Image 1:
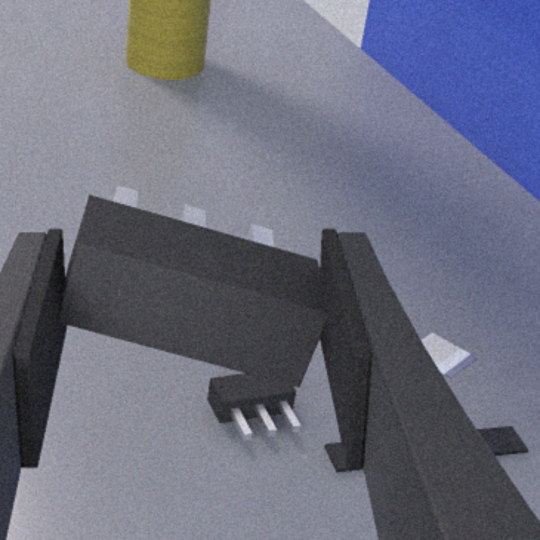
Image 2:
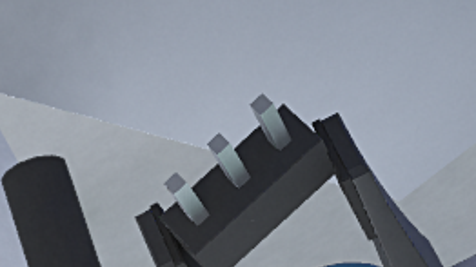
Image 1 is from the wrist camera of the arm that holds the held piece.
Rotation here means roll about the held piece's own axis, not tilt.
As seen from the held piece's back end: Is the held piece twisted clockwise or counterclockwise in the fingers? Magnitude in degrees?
clockwise, 17.4 degrees
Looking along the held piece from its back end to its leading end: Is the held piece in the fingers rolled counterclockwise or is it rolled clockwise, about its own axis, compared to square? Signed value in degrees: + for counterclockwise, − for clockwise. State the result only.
-17.4
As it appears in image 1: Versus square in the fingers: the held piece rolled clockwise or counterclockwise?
clockwise
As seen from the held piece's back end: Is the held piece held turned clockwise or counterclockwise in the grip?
clockwise
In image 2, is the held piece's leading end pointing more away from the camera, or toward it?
toward
